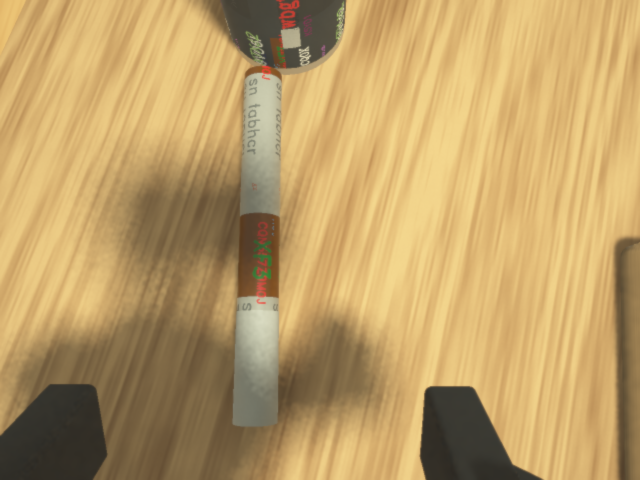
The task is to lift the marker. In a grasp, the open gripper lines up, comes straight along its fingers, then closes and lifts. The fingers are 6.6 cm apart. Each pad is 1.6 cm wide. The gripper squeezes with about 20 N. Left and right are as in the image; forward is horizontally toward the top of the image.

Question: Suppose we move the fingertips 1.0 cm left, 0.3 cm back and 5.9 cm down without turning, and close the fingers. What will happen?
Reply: The fingers miss it, and close on air.

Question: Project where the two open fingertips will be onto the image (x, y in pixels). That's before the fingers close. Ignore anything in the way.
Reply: [156, 402] and [356, 403]

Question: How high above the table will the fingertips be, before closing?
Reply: 2.6 cm

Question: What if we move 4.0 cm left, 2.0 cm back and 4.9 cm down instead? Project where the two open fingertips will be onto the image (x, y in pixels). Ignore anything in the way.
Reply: [40, 466] and [258, 467]
